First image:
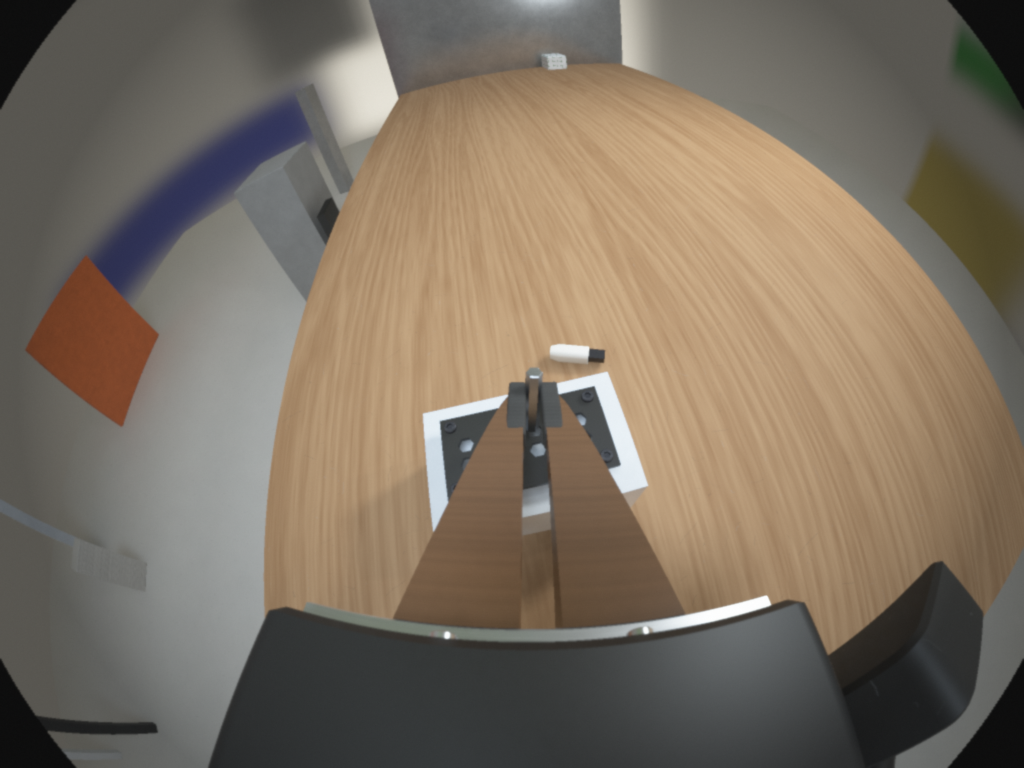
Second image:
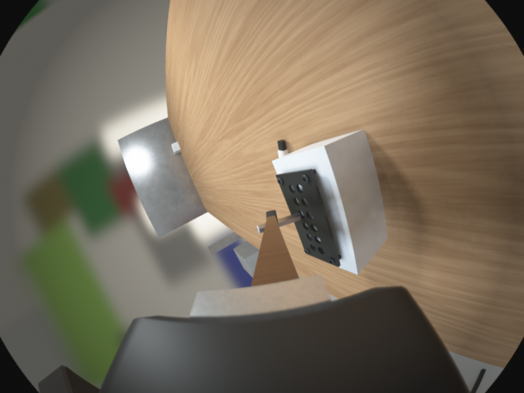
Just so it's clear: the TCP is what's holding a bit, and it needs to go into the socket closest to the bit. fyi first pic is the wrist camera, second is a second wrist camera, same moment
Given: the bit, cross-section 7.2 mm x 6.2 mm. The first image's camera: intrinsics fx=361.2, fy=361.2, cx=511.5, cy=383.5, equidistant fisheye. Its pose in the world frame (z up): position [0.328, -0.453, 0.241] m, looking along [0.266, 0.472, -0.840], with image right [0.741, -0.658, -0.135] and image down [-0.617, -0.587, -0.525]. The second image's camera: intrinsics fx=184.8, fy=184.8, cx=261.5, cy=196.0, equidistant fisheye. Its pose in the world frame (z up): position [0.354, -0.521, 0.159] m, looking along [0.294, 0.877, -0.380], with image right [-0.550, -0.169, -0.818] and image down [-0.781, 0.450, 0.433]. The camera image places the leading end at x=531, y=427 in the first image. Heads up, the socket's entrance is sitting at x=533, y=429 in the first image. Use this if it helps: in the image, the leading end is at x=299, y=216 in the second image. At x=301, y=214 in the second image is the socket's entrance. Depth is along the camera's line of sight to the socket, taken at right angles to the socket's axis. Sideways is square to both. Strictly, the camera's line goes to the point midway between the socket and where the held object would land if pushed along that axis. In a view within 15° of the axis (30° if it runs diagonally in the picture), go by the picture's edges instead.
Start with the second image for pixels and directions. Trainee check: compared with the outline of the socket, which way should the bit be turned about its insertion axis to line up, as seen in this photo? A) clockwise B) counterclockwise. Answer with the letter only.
B
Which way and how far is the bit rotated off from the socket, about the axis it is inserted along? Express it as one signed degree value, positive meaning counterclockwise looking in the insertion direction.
-11°
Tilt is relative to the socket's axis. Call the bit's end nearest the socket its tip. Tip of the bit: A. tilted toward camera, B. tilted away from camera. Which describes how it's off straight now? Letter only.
A
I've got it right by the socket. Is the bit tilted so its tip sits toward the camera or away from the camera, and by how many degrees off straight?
Tip toward the camera, 8°
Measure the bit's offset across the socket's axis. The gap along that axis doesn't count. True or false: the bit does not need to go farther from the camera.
True
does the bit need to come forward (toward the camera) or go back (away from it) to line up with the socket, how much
forward, 0.9 mm
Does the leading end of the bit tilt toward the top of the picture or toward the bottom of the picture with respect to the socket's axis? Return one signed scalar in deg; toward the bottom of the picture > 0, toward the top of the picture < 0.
14
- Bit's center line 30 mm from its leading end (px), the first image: x=533, y=381
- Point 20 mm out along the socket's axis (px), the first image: x=529, y=410
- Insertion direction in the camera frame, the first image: [0.14, 0.52, 0.84]
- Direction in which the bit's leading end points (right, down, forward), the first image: [0.01, 0.72, 0.69]
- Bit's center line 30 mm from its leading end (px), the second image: x=264, y=227
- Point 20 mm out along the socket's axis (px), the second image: x=282, y=226
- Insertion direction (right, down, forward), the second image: [0.82, -0.43, 0.38]
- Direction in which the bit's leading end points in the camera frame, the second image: [0.94, -0.26, 0.20]
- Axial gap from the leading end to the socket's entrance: 1.9 mm
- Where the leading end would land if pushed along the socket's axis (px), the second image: x=301, y=215
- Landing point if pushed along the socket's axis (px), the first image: x=531, y=428
